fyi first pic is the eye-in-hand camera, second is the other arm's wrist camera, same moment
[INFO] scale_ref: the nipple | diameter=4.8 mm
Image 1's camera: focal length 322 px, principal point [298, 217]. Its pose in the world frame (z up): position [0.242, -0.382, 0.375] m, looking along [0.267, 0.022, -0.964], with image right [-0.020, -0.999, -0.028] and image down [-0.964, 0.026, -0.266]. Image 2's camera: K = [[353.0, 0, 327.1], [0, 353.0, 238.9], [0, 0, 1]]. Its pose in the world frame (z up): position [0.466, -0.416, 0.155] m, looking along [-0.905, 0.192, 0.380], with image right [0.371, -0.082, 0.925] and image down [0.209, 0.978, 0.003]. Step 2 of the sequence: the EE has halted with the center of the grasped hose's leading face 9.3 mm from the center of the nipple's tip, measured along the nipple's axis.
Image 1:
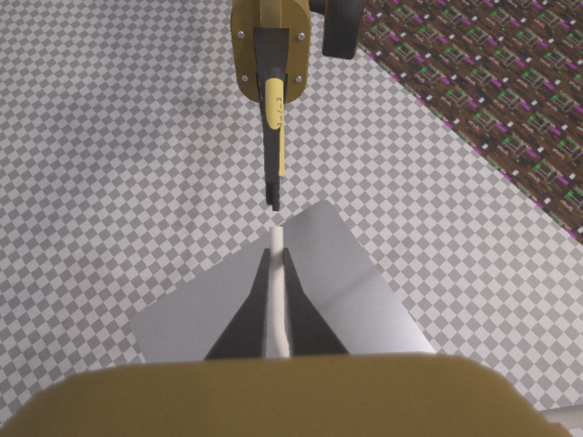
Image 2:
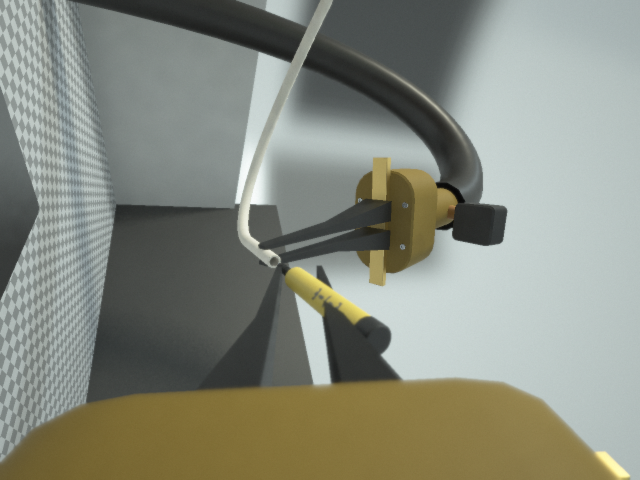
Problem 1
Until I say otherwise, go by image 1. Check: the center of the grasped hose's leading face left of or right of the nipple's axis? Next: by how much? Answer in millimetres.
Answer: 0 mm
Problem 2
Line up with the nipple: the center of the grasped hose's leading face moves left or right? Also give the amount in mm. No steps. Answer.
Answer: 0 mm
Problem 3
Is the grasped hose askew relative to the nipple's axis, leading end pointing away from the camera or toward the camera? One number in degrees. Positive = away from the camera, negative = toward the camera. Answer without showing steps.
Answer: 0
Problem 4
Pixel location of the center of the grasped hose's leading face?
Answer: [276, 227]
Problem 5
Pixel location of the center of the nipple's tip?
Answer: [275, 210]
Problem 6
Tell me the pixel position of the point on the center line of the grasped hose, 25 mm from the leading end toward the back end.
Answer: [276, 272]
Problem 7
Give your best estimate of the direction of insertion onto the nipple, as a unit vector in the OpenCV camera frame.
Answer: [-0.02, -0.99, 0.16]
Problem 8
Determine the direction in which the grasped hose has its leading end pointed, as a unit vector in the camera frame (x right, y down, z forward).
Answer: [-0.02, -0.99, 0.15]
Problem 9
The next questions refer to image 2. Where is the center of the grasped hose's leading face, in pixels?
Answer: [274, 261]
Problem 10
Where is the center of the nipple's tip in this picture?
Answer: [280, 266]
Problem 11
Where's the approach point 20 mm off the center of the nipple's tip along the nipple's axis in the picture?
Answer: [267, 256]
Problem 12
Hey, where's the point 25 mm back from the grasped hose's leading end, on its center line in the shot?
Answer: [259, 250]
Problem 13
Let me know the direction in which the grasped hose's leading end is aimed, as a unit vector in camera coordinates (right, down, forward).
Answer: [0.47, 0.21, -0.86]
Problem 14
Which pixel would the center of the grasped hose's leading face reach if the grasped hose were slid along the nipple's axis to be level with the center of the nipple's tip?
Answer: [280, 266]
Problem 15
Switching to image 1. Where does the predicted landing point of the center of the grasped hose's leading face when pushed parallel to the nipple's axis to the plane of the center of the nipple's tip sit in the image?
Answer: [275, 210]
